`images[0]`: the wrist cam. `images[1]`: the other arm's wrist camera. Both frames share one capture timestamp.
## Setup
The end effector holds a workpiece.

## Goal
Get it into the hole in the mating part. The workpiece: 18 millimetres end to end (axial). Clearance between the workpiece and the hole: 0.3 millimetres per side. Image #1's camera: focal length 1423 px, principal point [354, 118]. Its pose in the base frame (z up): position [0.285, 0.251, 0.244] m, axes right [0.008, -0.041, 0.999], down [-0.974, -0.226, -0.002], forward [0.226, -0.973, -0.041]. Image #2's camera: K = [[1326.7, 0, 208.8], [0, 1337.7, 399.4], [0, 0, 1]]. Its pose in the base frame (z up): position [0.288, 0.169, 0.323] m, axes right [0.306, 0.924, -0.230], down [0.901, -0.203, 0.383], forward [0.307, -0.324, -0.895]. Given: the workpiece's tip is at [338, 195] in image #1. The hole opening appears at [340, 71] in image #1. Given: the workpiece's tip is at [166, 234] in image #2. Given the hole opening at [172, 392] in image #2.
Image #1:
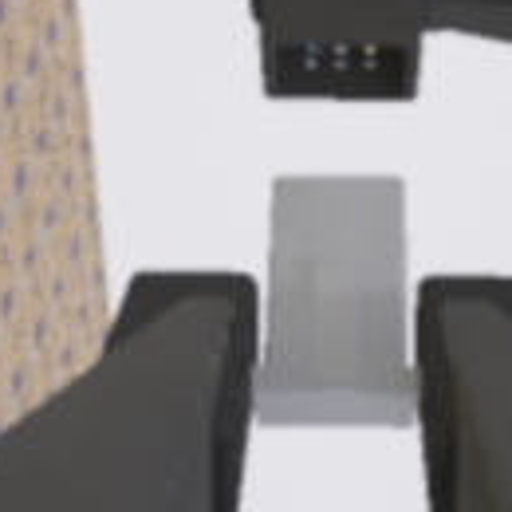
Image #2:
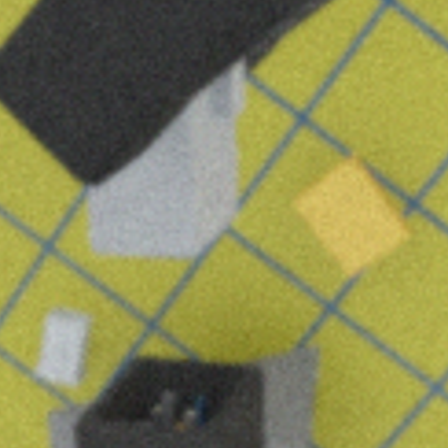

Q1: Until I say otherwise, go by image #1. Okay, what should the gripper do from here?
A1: It's lined up and straight, so push it straight in.
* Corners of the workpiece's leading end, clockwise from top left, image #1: [271, 172], [406, 174], [402, 216], [274, 215]
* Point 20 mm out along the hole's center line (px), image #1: [337, 291]
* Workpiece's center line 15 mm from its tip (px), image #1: [335, 374]
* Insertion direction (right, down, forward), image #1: [0.01, -0.87, 0.50]
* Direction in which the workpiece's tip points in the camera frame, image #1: [0.01, -0.87, 0.50]
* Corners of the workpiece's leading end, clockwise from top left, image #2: [88, 254], [140, 211], [239, 217], [197, 261]
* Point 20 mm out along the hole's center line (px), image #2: [162, 111]
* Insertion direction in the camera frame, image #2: [0.02, 0.92, 0.40]
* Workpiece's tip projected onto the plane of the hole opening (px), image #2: [172, 392]
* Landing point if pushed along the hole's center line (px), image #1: [340, 71]
